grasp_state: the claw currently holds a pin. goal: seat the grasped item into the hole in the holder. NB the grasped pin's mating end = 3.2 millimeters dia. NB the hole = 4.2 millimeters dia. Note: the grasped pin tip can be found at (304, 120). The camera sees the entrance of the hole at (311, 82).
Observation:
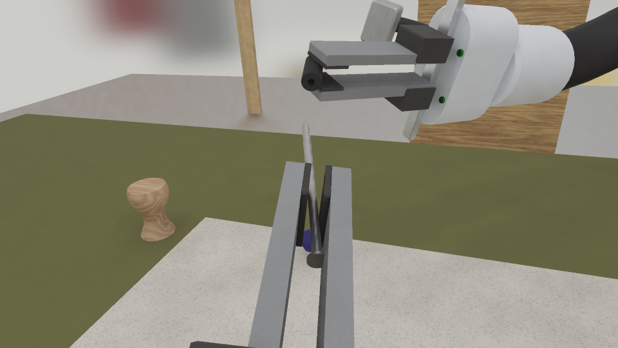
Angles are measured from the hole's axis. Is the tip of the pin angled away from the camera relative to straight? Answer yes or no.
no
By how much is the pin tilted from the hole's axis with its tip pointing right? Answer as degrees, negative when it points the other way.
-8
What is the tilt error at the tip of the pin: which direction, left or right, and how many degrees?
Left, 8°
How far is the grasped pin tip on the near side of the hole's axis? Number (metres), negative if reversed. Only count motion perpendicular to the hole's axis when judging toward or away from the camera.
0.0077
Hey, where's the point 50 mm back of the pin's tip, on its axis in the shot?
(312, 198)
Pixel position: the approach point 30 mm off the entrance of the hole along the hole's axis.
(307, 106)
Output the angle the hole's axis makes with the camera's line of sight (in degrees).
24°
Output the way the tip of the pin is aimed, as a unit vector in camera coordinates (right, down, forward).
[-0.06, -0.65, 0.76]
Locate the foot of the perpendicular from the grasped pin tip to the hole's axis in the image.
(302, 134)
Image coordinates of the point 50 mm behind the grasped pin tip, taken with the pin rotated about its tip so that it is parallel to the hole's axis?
(293, 192)
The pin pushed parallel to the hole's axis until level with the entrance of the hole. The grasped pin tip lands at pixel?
(313, 69)
